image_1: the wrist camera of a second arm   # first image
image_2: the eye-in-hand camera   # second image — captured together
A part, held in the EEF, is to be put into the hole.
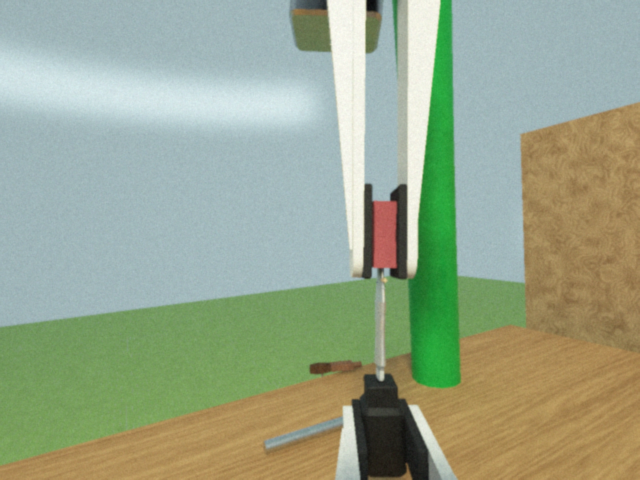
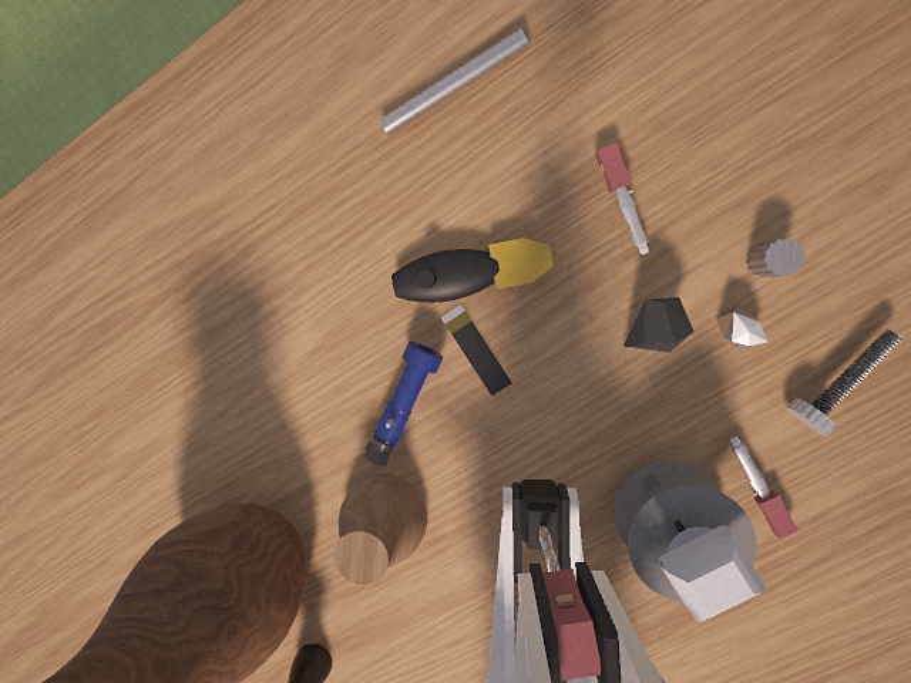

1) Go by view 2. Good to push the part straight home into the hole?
No. Tilt the part's back end 3 degrees to the left, pivoting on its tip. Roll it 10 degrees clockwise, as seen from its back end. Then slide it straight in.
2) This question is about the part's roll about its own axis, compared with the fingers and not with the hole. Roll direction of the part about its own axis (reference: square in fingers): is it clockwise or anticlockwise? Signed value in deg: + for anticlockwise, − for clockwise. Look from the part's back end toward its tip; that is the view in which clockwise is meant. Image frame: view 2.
7
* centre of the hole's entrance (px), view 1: (379, 379)
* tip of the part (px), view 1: (379, 379)
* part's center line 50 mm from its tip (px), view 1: (380, 207)
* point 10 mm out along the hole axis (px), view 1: (378, 344)
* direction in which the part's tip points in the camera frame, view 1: [-0.01, 1.00, -0.06]
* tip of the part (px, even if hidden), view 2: (543, 531)
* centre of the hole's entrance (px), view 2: (543, 530)
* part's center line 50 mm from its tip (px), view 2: (576, 646)
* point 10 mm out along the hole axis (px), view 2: (545, 546)
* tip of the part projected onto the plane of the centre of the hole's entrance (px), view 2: (543, 531)
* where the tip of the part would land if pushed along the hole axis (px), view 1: (379, 380)
